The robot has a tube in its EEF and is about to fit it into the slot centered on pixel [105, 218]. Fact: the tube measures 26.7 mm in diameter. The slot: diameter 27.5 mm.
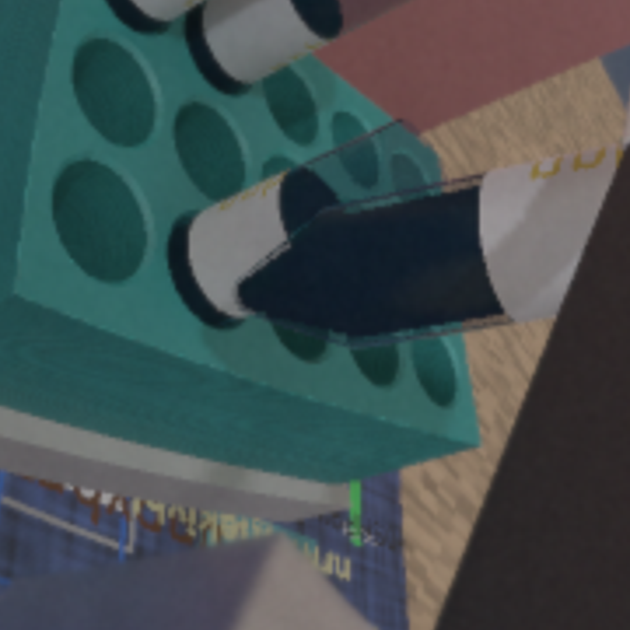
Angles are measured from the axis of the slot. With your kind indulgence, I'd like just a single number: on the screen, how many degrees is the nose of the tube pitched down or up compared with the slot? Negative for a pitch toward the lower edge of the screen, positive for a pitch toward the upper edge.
+10°

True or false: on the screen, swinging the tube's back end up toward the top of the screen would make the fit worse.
False

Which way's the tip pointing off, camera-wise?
Toward the camera.

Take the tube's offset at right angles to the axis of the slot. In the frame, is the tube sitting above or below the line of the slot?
Below

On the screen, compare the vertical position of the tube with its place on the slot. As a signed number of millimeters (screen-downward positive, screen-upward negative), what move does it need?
-26 mm
